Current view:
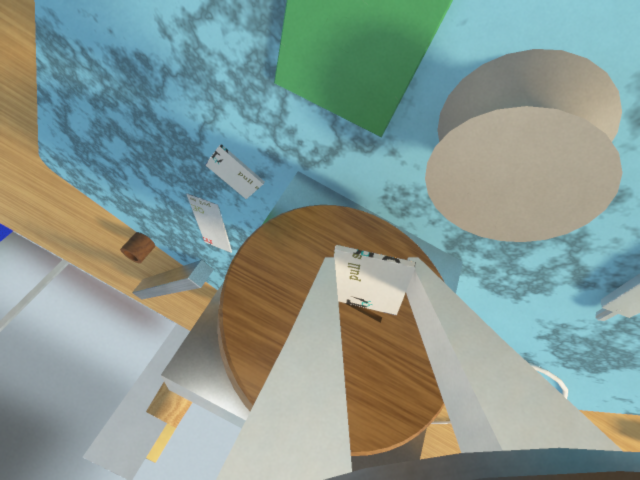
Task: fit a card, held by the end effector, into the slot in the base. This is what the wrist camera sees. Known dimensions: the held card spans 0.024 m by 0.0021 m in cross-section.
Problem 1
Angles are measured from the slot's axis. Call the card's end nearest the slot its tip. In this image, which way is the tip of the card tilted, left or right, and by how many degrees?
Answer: Right, 16 degrees
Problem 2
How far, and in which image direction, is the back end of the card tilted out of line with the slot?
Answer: 16° to the left
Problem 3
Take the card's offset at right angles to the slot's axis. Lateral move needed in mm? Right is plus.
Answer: 1.6 mm
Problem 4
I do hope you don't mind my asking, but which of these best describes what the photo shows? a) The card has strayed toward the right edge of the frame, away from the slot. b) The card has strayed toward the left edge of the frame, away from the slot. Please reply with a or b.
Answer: b
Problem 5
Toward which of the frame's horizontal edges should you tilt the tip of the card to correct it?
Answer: Toward the top edge
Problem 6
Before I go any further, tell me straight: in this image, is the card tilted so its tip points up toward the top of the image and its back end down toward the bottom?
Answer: No
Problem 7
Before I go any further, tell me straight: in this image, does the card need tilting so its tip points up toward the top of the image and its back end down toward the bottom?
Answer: Yes
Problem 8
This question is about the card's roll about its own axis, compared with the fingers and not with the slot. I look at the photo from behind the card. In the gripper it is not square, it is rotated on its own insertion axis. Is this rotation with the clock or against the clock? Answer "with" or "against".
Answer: with
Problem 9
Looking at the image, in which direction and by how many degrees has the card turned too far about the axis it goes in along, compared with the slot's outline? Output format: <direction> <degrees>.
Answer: counterclockwise 8
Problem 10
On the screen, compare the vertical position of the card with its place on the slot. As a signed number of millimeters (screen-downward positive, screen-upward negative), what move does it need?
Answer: -4.2 mm
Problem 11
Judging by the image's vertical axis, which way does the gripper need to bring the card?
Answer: Up
